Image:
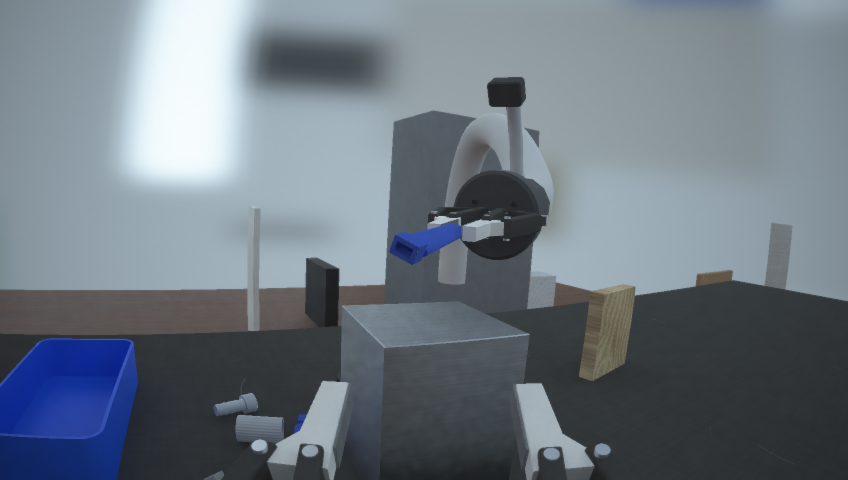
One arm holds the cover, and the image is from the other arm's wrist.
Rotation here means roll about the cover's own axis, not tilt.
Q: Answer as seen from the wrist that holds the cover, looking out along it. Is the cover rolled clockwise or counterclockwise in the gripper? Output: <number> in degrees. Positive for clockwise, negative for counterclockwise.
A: -22
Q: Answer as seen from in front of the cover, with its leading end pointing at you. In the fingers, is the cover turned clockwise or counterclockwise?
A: clockwise
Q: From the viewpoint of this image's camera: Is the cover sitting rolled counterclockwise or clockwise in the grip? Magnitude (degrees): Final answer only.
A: clockwise, 22°
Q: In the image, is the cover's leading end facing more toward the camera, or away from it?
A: toward
